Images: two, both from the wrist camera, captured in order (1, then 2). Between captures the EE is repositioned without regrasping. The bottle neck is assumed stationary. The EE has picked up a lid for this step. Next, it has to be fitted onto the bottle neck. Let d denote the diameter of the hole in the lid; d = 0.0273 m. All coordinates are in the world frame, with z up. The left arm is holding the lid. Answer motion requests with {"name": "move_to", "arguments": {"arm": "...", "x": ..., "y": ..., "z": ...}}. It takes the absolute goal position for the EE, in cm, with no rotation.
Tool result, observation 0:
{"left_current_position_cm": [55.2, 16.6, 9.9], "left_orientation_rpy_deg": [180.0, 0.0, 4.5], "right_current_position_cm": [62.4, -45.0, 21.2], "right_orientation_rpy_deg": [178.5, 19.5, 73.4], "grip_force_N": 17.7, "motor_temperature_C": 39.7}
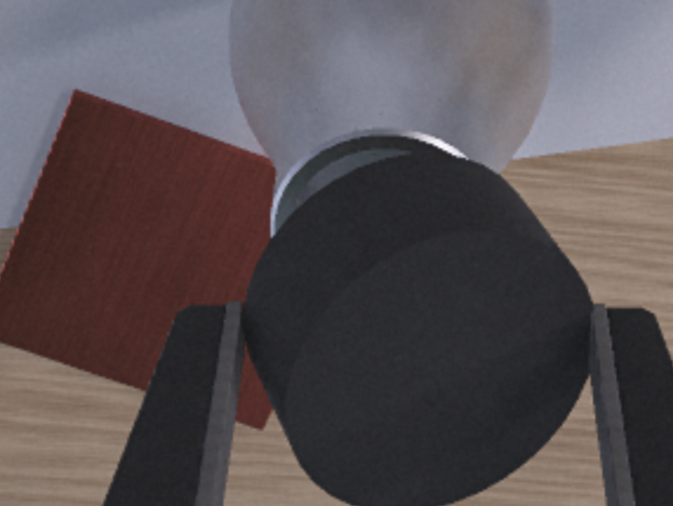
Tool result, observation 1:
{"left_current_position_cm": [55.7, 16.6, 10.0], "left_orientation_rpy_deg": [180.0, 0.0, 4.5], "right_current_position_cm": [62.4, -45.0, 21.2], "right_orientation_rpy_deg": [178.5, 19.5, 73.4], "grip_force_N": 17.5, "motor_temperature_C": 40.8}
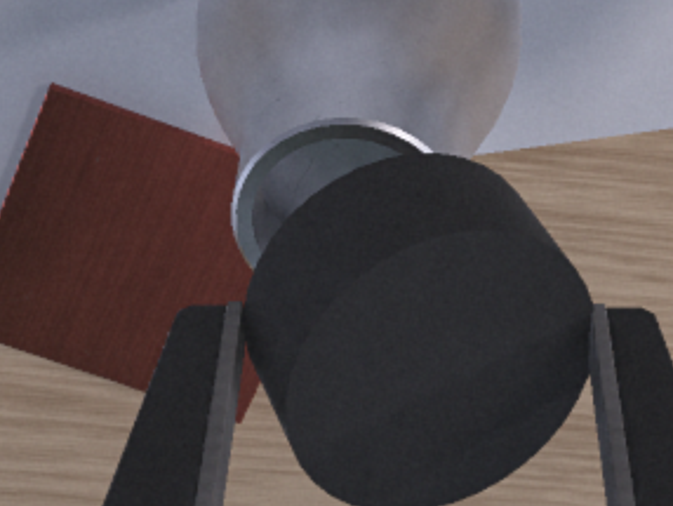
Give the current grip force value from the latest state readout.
17.5 N
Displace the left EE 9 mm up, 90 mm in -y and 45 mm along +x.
{"name": "move_to", "arguments": {"arm": "left", "x": 60.2, "y": 7.6, "z": 10.9}}
